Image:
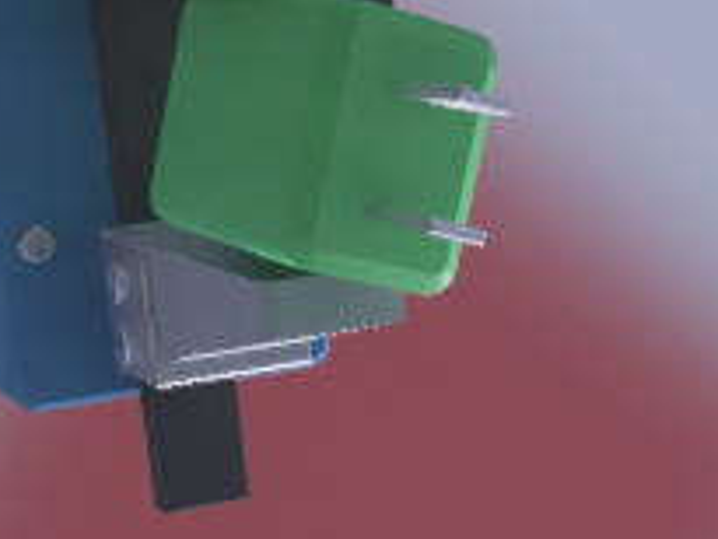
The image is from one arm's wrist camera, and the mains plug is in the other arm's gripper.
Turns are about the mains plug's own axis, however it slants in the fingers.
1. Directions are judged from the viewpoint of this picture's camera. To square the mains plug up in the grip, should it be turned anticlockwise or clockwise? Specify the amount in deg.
19° anticlockwise
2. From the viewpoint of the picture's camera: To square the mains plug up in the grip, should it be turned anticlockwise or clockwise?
anticlockwise
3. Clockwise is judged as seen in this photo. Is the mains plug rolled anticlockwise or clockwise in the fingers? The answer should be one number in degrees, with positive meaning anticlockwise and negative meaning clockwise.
-19
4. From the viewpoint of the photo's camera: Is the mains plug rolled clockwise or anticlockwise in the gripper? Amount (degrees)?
19° clockwise
